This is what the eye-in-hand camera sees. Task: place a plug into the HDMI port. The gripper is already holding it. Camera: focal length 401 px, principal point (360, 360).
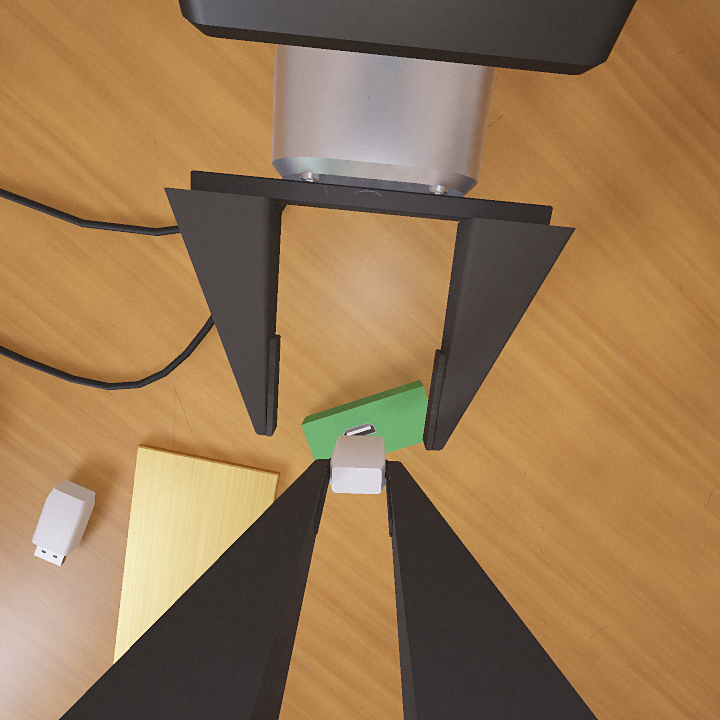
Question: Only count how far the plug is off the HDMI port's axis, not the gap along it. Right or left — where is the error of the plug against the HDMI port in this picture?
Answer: Right
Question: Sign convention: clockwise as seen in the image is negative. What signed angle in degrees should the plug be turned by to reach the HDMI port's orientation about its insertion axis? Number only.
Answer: 19.7
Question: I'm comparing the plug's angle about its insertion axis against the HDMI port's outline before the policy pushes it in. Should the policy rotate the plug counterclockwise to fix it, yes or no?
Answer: Yes.
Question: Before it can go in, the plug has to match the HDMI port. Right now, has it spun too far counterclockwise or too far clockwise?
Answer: clockwise
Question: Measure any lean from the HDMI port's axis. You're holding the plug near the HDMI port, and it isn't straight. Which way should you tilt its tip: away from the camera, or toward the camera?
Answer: toward
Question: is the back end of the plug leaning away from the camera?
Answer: no
